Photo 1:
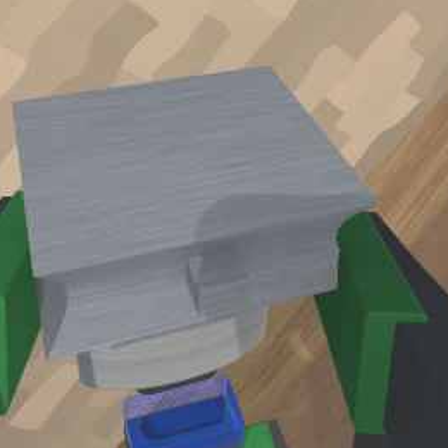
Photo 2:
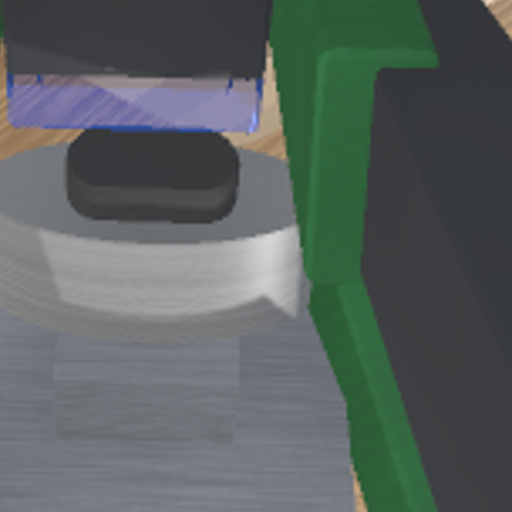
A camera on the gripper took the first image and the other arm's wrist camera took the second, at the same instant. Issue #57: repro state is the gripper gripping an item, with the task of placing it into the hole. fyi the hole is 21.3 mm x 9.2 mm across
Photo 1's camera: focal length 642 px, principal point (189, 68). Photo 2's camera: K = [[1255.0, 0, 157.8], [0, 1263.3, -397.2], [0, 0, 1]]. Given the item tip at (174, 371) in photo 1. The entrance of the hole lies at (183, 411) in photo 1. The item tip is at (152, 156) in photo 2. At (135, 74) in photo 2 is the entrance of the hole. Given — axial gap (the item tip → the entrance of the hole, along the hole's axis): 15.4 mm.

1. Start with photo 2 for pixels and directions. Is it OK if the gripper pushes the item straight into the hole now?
Not yet. Move the item 2.3 mm left. Then guide it straight in.
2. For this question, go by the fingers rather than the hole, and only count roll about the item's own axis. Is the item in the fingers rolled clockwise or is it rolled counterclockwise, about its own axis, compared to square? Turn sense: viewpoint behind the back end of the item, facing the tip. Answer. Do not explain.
counterclockwise
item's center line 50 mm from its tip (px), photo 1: (177, 199)
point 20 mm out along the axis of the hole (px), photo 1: (185, 356)
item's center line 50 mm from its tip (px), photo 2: (146, 372)
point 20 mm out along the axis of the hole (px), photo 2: (132, 181)
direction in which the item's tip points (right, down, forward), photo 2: [0.02, -0.83, -0.55]
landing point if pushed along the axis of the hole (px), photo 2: (156, 72)
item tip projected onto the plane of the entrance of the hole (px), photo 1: (173, 412)
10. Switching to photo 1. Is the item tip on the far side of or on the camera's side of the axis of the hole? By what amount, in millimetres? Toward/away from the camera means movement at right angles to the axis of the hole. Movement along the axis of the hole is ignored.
camera's side, 0.5 mm
